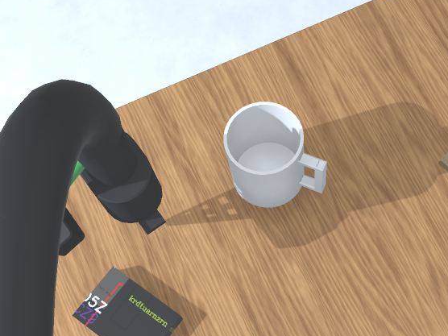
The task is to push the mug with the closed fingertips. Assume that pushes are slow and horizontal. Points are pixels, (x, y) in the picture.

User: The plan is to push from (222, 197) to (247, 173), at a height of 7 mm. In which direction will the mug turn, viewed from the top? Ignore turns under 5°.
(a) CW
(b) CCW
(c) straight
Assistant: a
